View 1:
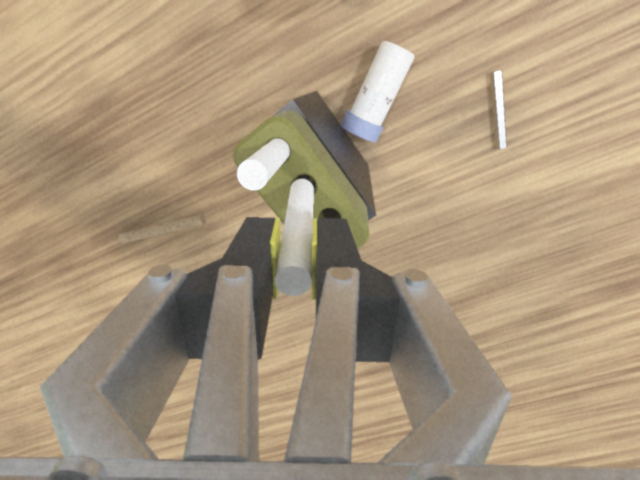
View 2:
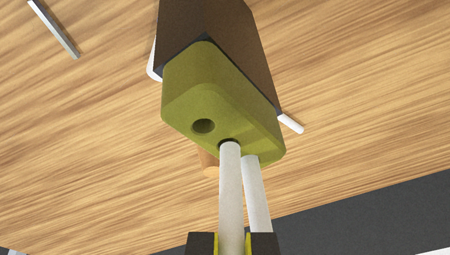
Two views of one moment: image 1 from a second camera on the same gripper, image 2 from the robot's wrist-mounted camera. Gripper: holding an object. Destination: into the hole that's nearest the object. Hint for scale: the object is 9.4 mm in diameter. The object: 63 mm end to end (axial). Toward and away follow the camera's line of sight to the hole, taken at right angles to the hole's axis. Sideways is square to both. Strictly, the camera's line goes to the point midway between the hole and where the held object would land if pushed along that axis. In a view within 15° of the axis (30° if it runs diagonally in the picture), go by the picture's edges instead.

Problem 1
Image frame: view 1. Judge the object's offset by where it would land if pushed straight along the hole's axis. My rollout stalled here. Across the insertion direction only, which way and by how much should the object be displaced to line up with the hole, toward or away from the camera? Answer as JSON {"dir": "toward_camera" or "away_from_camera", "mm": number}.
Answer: {"dir": "toward_camera", "mm": 1.0}
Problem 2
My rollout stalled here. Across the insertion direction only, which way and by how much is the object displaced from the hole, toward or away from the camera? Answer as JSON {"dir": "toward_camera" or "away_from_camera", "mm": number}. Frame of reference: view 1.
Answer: {"dir": "away_from_camera", "mm": 1.0}
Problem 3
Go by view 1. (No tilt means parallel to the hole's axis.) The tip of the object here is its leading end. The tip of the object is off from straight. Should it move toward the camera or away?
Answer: away
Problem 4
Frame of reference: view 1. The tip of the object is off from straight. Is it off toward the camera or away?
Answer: toward
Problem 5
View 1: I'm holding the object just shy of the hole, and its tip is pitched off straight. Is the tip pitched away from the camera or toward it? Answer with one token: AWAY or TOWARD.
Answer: TOWARD
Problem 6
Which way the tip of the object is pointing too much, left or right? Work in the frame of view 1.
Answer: It points too much to the left.
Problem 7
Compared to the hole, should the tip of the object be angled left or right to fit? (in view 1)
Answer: Right.
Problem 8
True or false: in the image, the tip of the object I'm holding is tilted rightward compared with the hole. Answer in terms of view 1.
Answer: False
